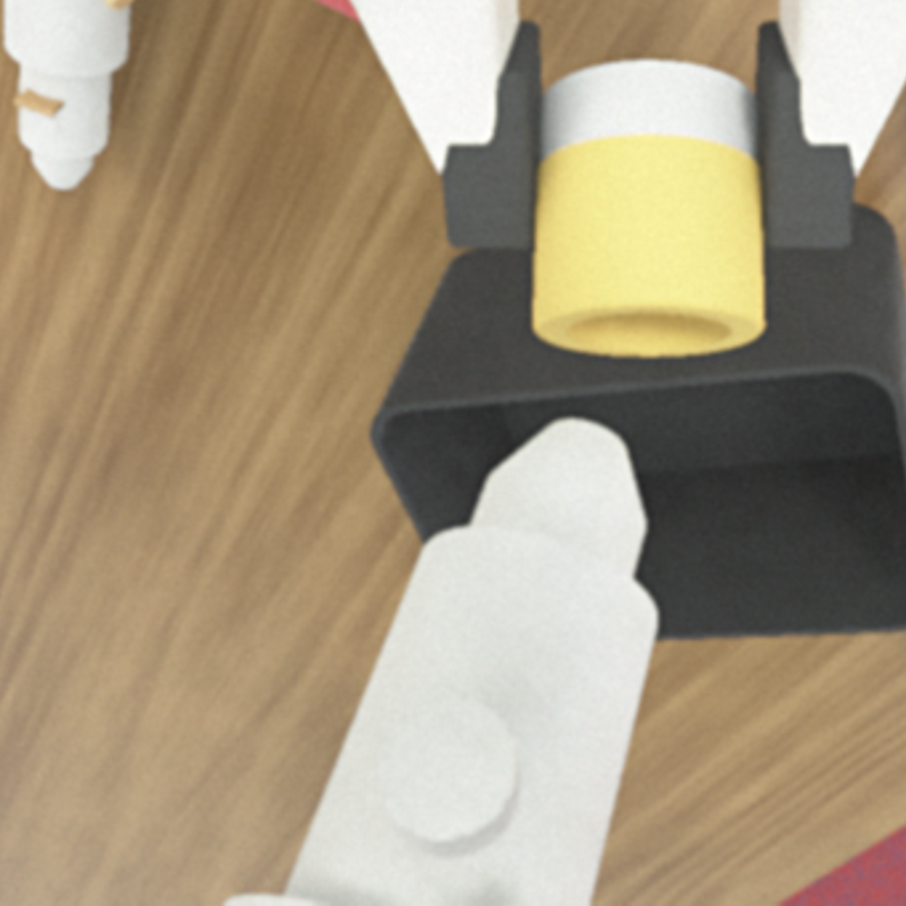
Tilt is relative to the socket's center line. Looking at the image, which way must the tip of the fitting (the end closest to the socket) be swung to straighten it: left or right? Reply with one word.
left

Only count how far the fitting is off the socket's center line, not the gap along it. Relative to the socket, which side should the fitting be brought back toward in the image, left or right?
Right

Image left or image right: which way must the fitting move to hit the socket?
Image right

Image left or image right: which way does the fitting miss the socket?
Image left

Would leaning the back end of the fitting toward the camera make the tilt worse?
Yes

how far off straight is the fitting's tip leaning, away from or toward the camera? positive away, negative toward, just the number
+26°

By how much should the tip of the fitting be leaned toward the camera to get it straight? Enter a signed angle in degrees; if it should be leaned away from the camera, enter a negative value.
26°
